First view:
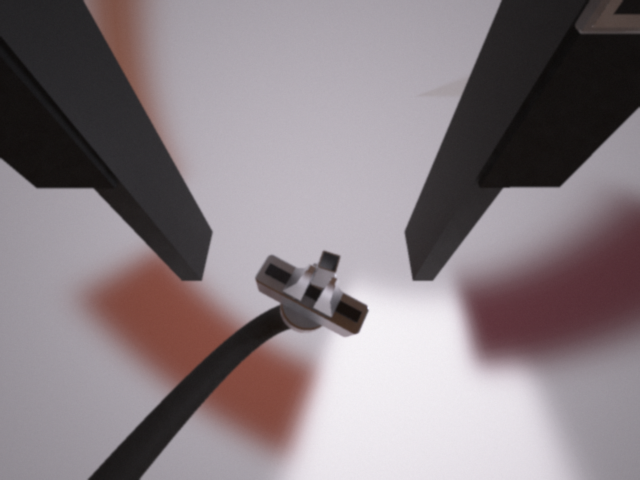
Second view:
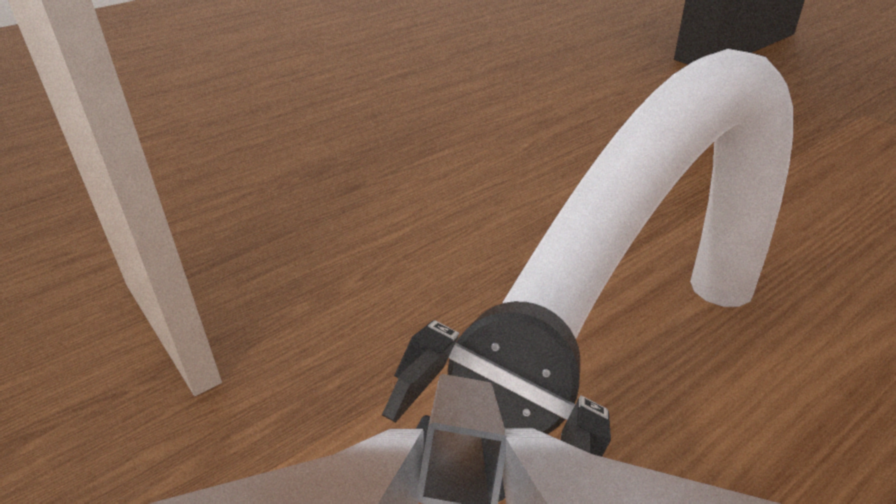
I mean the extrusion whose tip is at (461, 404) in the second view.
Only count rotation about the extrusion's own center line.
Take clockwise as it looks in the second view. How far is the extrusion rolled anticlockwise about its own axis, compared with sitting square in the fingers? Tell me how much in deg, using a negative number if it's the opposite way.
-10
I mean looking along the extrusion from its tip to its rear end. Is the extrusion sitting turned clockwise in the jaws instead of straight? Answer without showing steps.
no
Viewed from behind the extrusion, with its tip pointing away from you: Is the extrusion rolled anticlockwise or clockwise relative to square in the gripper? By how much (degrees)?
10 degrees clockwise
